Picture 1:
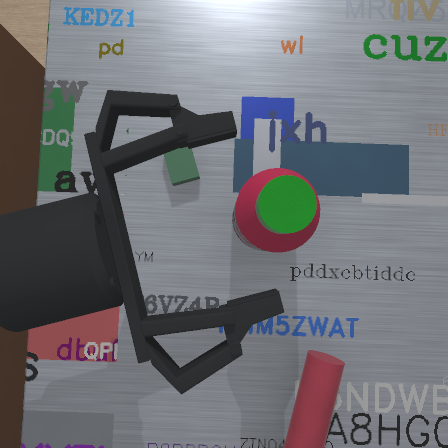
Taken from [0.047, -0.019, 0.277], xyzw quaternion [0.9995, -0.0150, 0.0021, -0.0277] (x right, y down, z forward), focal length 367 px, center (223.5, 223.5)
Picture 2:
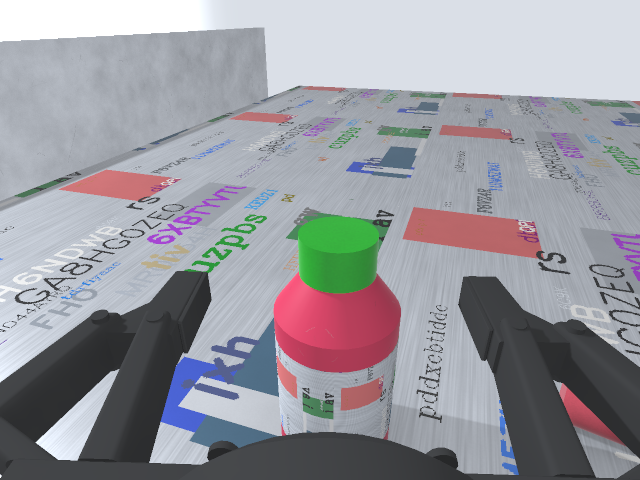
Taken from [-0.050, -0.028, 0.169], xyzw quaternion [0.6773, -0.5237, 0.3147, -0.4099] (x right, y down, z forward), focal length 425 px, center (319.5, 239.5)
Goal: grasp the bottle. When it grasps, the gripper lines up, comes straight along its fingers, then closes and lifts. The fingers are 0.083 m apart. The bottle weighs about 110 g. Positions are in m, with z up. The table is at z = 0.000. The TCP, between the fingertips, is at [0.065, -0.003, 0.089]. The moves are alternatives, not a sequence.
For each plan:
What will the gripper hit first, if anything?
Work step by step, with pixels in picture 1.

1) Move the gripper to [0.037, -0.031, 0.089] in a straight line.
Path of the gripper's tip: [256, 211] to [203, 267]
Height above the table: 0.089 m to 0.089 m
Nothing is in the way.
Answer: Nothing

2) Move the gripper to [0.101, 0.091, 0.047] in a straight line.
Path of the gripper's tip: [256, 211] to [301, 71]
Height above the table: 0.089 m to 0.047 m
After 0.024 m, a finger hits the bottle at [285, 248].
Answer: The bottle
